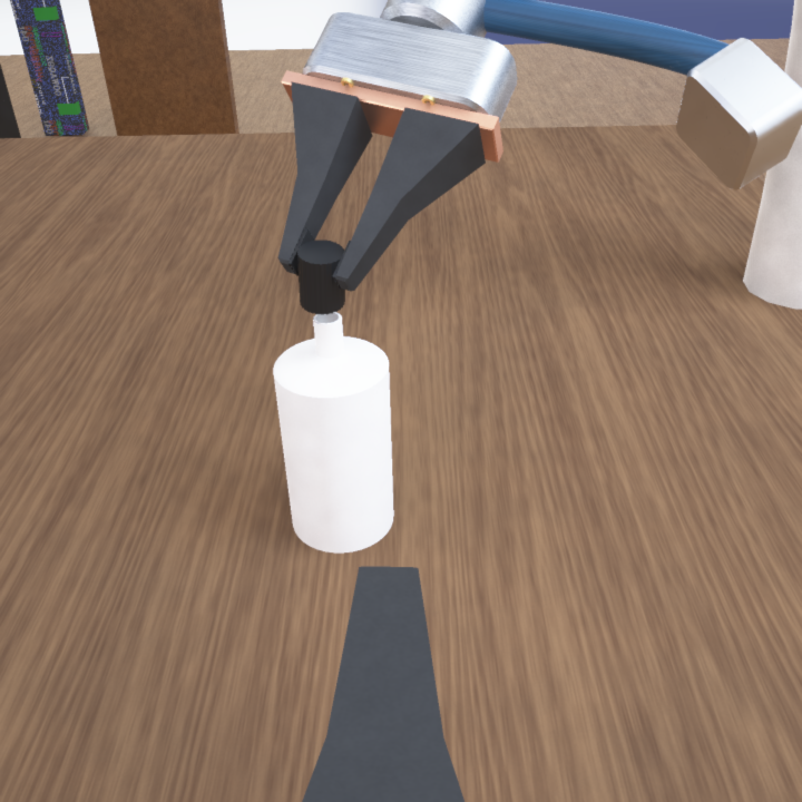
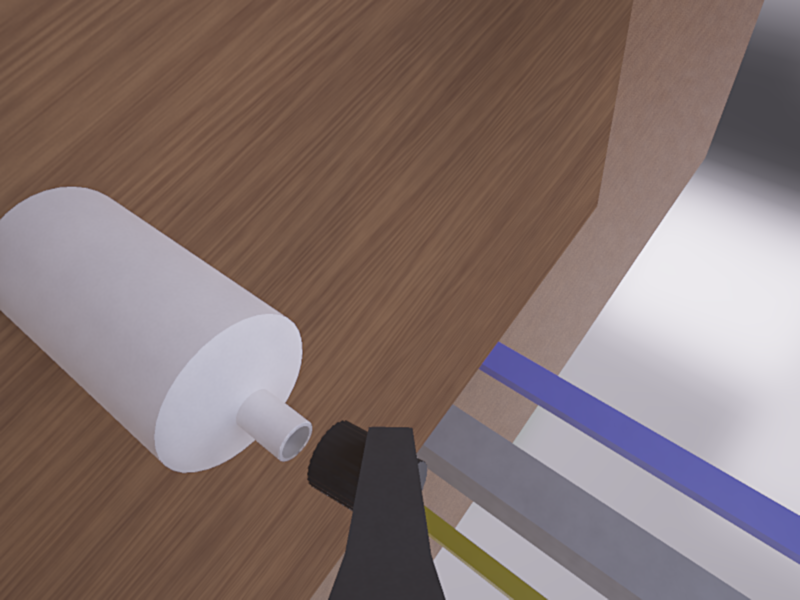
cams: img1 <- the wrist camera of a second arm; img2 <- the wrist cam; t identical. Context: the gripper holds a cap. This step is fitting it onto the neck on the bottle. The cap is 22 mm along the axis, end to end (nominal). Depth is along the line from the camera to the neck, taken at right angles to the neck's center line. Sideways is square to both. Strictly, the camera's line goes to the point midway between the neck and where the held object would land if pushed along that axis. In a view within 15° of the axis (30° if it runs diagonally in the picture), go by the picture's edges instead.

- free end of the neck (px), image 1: (327, 317)
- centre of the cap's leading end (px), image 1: (322, 301)
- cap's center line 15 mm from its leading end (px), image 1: (321, 268)
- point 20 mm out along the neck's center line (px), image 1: (323, 270)
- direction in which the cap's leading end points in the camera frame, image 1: [-0.04, 0.75, 0.66]
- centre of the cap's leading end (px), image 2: (330, 453)
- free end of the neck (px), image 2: (296, 442)
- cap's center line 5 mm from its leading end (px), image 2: (347, 462)
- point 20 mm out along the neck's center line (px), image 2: (357, 491)
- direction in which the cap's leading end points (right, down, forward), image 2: [-0.84, -0.33, 0.43]
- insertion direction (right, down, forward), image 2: [-0.78, -0.46, 0.43]
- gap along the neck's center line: 8.5 mm
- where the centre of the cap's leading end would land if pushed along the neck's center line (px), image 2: (305, 433)
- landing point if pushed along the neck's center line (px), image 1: (324, 321)
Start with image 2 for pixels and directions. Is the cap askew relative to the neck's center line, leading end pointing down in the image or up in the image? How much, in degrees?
7° down
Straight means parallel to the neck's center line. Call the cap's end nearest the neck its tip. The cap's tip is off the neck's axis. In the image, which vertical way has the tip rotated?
Down
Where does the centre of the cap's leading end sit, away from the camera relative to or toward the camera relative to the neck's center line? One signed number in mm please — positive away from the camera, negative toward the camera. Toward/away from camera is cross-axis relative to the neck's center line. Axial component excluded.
1.2
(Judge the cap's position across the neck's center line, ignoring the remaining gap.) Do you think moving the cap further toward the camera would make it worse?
No
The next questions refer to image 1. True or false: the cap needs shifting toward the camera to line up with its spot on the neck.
False
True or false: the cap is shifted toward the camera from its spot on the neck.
True
